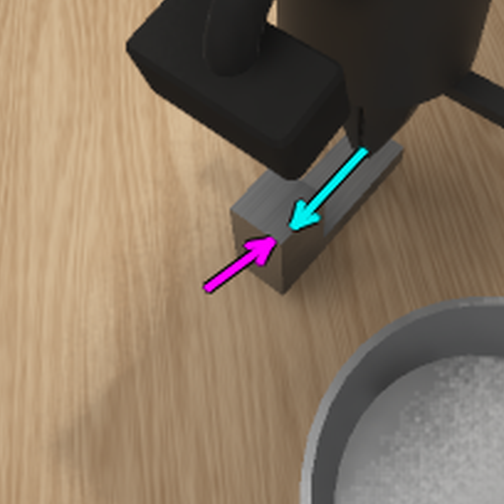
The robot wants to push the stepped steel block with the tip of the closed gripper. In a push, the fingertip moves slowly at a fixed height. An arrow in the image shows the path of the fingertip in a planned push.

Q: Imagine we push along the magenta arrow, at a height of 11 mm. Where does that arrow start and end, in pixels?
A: From [208, 287] to [270, 242]

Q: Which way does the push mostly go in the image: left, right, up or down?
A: right

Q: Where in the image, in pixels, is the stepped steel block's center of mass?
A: [302, 212]

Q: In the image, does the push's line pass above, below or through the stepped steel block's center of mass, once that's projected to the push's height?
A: Through it

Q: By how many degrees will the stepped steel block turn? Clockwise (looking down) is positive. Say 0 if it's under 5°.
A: 0
